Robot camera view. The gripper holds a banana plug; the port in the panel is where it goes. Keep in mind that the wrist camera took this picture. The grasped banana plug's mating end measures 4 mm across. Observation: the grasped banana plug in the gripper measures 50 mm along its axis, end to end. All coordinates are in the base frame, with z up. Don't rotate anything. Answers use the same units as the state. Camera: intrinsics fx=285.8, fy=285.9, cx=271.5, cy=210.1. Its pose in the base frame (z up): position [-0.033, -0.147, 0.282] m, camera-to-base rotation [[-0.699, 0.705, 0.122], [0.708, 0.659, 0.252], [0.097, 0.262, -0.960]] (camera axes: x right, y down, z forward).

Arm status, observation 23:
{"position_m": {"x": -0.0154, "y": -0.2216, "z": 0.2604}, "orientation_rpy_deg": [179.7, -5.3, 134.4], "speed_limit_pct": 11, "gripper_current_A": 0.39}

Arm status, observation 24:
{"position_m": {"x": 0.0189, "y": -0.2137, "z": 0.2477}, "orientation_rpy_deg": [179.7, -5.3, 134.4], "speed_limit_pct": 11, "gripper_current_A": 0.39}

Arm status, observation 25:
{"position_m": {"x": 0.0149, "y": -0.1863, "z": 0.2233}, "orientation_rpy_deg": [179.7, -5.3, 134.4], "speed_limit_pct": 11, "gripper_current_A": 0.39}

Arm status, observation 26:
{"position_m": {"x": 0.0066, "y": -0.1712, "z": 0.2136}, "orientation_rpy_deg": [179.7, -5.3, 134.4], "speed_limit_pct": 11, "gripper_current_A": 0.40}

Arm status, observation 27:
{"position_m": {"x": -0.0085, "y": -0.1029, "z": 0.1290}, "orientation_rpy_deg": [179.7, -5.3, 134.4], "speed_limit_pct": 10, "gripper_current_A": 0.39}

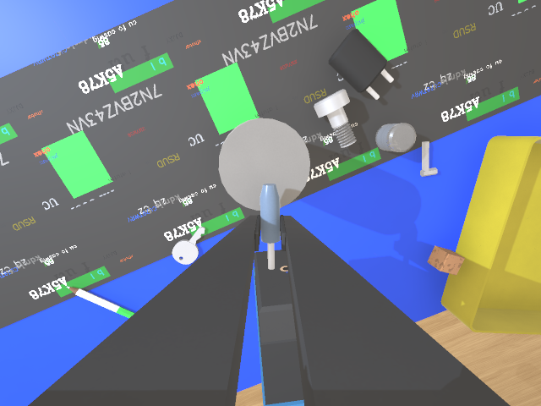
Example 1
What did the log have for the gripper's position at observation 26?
{"x": 0.0066, "y": -0.1712, "z": 0.2136}

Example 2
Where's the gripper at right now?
{"x": -0.0085, "y": -0.1029, "z": 0.1290}

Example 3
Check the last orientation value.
[179.7, -5.3, 134.4]
